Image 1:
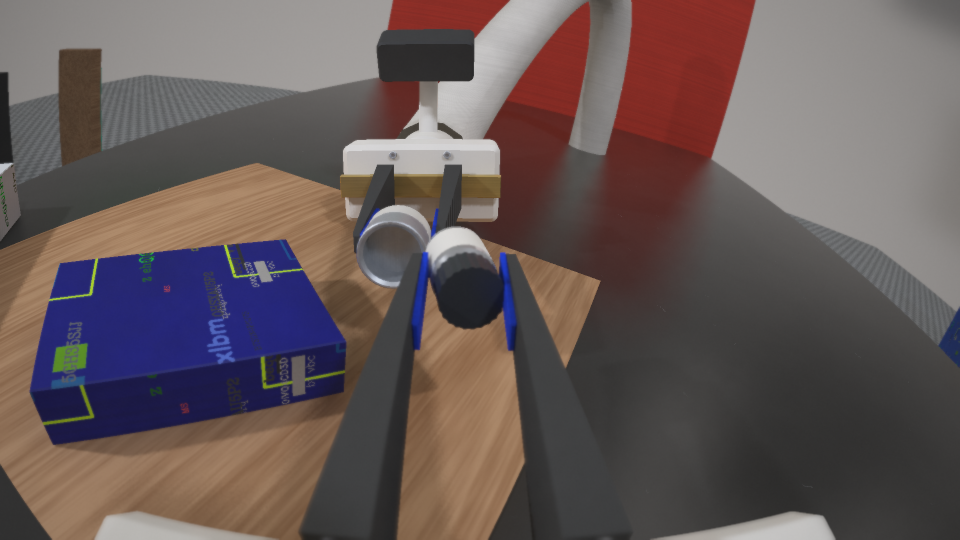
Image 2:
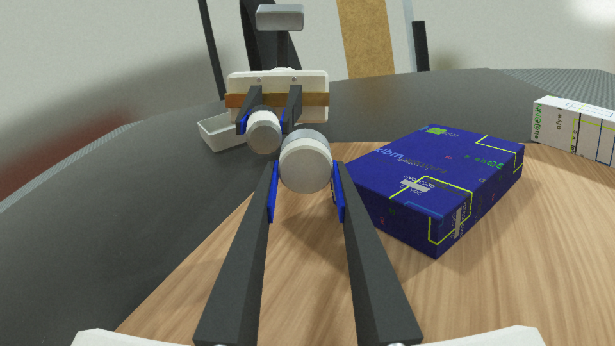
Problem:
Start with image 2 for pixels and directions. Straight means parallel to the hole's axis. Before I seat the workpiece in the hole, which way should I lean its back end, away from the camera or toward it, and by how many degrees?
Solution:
Toward the camera, by 1.8 degrees.
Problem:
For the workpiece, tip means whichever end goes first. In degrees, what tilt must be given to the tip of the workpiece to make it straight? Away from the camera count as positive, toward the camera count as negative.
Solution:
+1.8°
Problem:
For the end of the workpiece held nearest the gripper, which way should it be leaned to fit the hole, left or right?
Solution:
right
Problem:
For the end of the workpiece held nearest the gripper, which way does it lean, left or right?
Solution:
left
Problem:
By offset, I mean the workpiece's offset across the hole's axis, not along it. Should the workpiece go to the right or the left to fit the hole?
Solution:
It should go to the right.
